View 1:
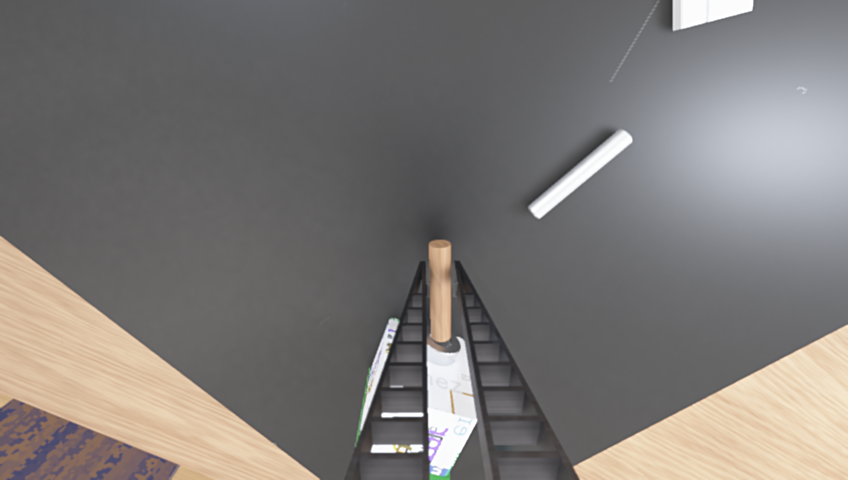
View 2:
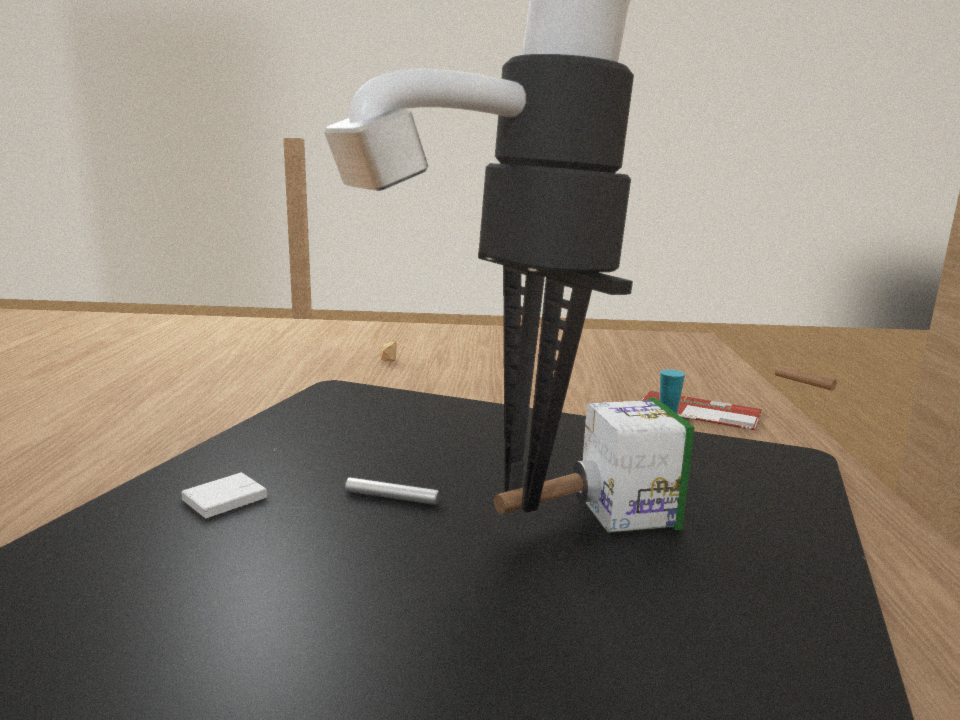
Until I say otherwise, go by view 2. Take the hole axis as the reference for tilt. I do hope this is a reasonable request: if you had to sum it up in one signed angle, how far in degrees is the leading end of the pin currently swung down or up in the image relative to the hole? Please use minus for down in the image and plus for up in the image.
+9°
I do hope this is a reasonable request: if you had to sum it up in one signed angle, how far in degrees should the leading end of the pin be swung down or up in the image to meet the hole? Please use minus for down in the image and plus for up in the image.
-9°
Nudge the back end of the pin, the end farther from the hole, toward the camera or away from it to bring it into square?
Away from it
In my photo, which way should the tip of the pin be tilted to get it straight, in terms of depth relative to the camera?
Toward the camera
